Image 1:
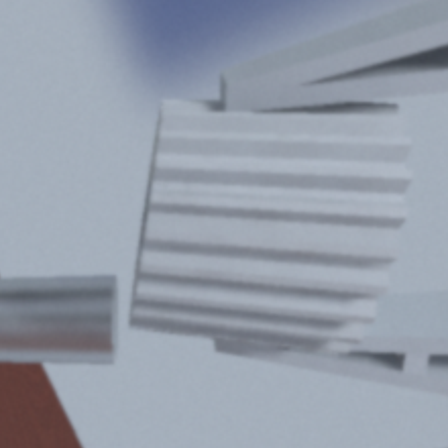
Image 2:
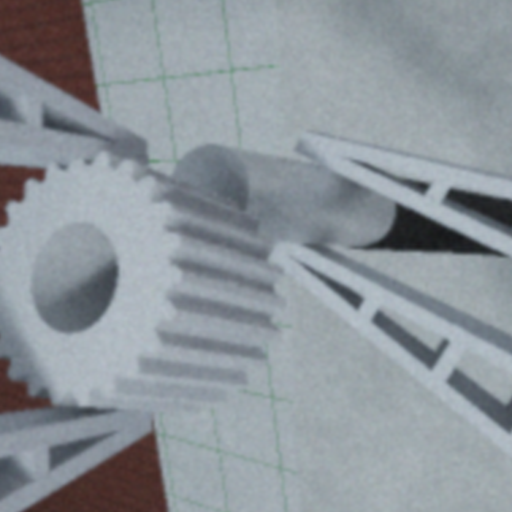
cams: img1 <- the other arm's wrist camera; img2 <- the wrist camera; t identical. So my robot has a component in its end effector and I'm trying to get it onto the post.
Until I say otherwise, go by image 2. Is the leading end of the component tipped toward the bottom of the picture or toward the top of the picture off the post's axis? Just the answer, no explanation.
Down
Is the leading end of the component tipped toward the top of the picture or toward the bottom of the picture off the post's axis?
Down
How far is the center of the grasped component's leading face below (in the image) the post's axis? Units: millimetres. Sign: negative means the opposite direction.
14.4
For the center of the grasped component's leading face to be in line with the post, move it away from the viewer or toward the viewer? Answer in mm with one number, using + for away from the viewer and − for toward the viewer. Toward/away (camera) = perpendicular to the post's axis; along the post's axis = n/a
0.0
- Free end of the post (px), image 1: [115, 319]
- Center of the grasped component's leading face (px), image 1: [144, 217]
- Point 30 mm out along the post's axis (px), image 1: [388, 320]
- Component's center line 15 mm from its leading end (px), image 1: [282, 226]
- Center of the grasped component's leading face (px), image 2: [184, 302]
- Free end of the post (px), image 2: [207, 191]
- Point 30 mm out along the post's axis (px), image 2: [54, 172]
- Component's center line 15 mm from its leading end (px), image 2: [114, 286]
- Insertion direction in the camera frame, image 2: [0.67, -0.04, 0.74]
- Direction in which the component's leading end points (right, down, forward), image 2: [0.67, 0.11, 0.74]
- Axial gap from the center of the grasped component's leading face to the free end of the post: 3.8 mm
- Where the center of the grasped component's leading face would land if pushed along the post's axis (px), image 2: [201, 302]
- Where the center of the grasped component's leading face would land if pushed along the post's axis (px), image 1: [112, 219]
